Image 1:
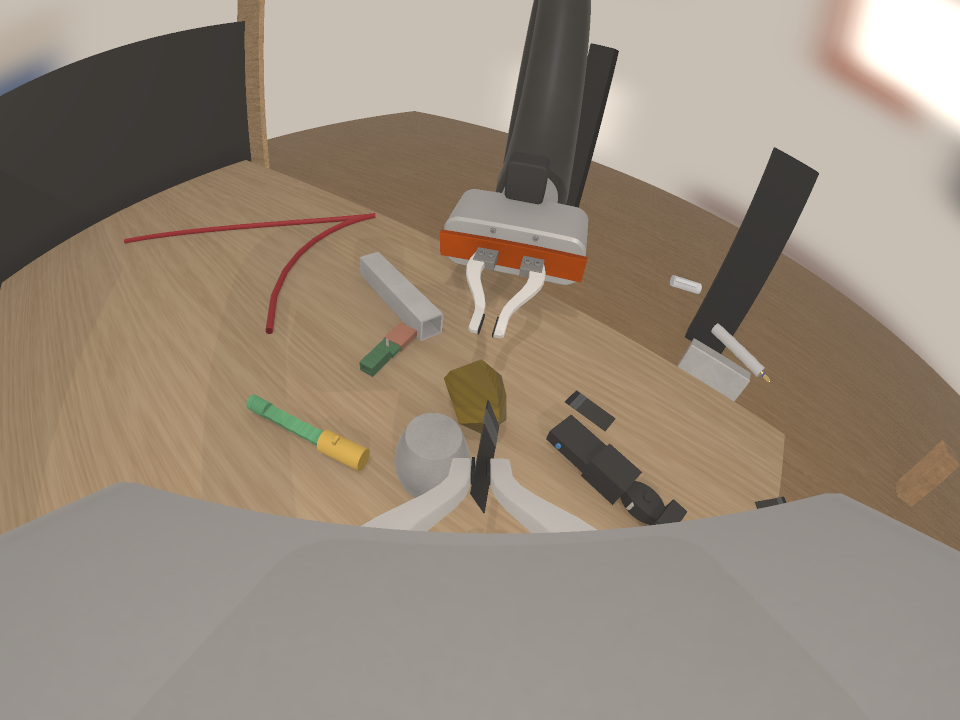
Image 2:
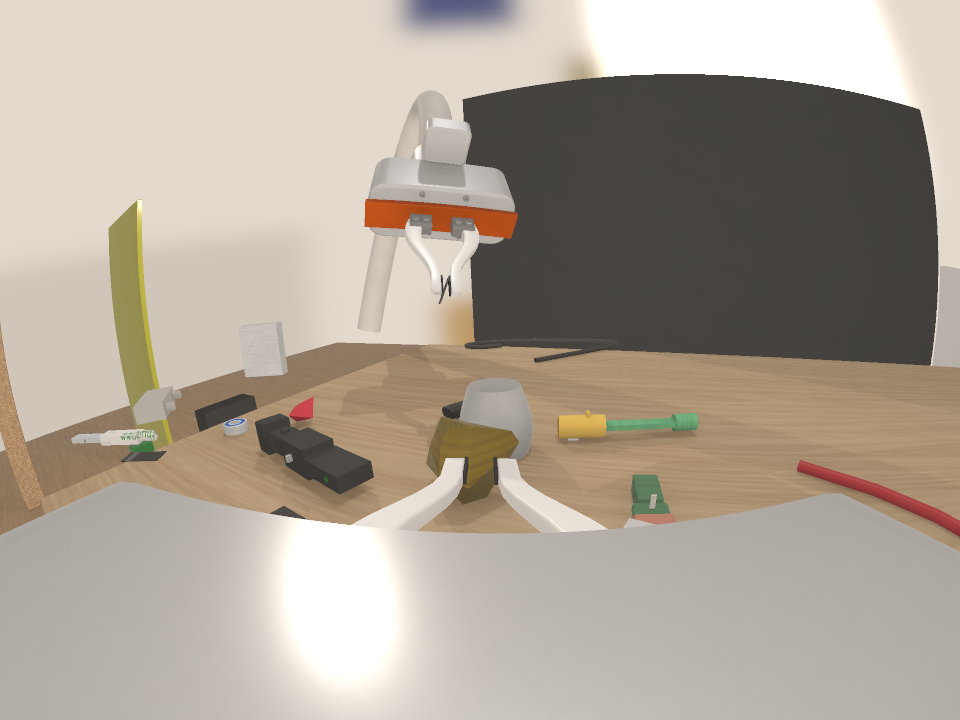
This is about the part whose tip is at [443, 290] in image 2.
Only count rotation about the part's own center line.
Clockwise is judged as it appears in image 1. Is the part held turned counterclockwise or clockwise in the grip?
Counterclockwise
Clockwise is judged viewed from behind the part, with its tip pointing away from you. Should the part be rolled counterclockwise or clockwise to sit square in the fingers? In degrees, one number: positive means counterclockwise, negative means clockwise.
-16
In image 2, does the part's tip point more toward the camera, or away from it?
Toward
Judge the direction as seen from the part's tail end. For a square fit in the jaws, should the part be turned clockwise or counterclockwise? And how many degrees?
Clockwise, 16 deg
